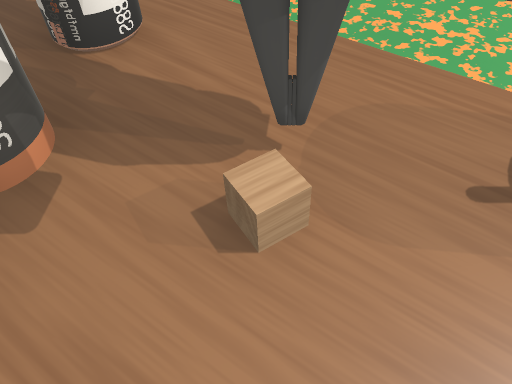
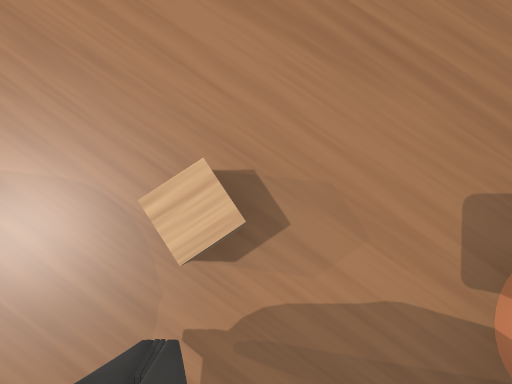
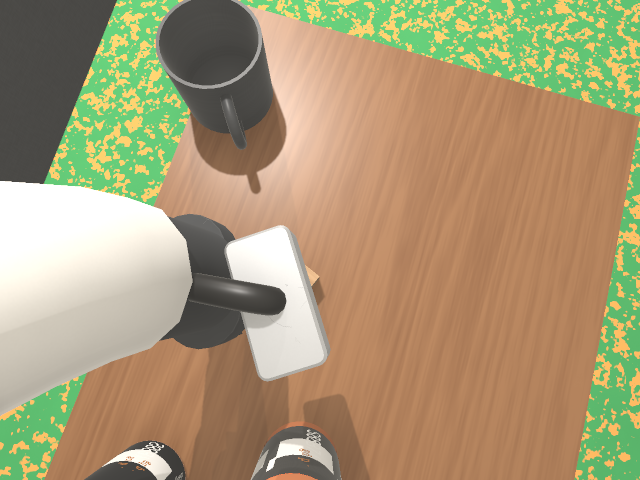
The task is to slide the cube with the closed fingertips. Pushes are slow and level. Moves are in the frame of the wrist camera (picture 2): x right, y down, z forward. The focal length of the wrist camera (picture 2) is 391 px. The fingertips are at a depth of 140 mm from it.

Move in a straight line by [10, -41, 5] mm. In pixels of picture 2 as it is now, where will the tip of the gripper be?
[191, 229]

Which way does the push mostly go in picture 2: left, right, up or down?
up

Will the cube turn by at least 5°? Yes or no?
No
